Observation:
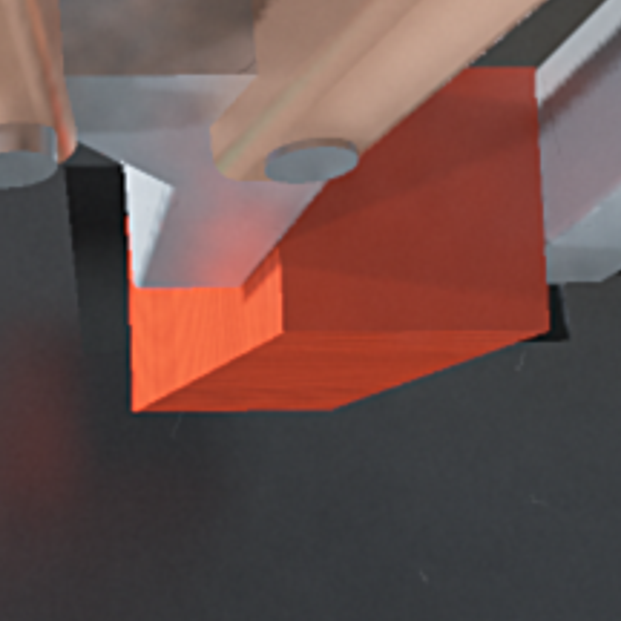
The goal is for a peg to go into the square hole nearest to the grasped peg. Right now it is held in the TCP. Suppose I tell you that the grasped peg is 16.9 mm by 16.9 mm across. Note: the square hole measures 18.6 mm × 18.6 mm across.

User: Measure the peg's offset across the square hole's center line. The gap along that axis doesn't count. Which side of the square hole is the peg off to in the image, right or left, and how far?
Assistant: Right, 1 mm
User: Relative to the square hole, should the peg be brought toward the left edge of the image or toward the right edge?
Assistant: It should be brought toward the left edge.
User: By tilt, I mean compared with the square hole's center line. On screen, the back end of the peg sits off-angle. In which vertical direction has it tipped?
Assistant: Down
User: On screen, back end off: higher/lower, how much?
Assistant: Lower, 8°
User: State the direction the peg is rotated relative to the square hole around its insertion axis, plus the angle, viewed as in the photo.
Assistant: clockwise, 2°
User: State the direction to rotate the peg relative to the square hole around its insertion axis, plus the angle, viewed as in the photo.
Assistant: counterclockwise, 2°
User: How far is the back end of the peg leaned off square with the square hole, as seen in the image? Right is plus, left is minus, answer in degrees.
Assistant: -3°
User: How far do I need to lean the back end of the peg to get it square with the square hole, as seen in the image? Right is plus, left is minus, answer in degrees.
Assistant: 3°
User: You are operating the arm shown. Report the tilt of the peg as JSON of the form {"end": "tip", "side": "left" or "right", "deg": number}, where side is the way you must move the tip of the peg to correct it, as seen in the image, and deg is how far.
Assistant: {"end": "tip", "side": "left", "deg": 3}
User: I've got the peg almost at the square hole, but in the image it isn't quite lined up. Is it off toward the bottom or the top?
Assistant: bottom
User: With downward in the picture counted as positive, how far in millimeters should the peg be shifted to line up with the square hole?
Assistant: -10 mm
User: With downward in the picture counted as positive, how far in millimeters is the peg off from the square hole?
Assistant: +10 mm
